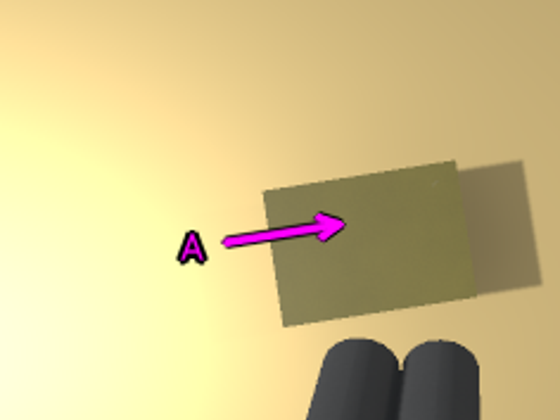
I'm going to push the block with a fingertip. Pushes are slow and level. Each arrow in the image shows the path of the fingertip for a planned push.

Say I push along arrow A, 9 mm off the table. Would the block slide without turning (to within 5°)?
No
